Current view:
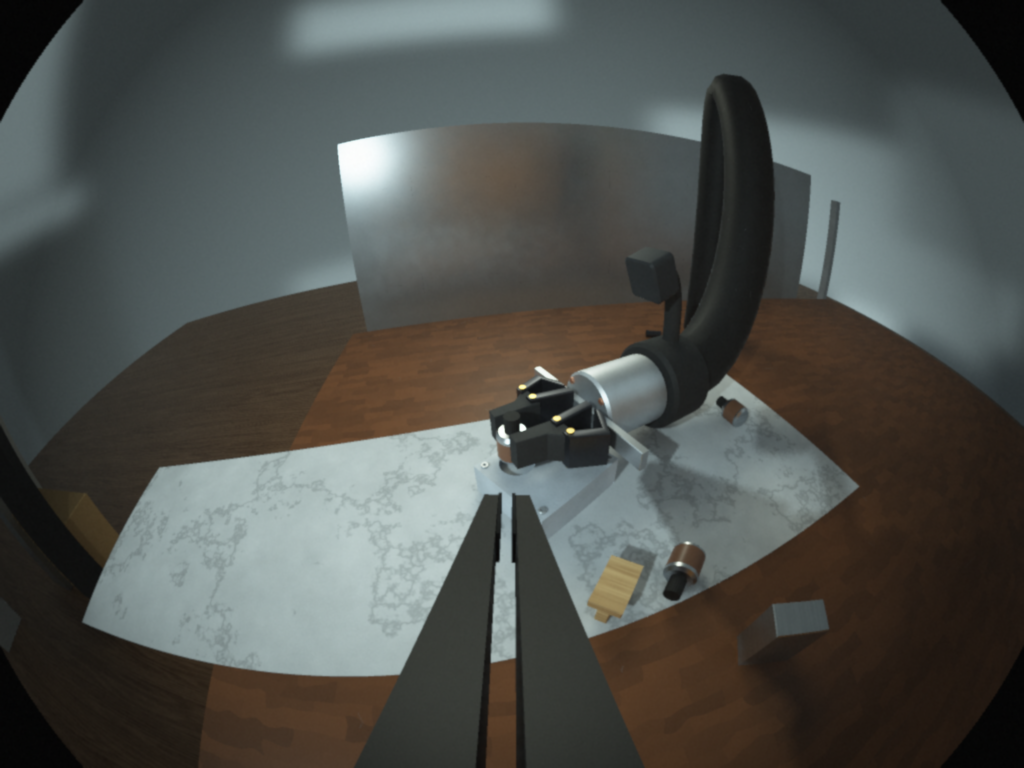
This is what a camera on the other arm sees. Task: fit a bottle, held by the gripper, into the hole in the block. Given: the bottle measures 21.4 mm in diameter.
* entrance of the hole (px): [516, 462]
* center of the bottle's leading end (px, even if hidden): [513, 455]
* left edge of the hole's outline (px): [498, 463]
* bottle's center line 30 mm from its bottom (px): [511, 420]
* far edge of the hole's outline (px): [516, 450]
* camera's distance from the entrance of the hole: 24.8 cm
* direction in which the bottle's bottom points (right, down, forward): [0.04, 0.84, 0.54]

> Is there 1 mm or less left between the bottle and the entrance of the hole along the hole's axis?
no
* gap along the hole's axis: 0.0065 m
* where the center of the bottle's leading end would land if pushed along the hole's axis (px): [513, 462]
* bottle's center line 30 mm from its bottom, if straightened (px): [511, 419]
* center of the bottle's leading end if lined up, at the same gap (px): [516, 455]

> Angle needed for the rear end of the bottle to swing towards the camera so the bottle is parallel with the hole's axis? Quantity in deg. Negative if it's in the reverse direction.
-2

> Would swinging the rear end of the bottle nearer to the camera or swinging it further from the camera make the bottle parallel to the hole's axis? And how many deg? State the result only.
further, 2 degrees
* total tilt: 2 degrees
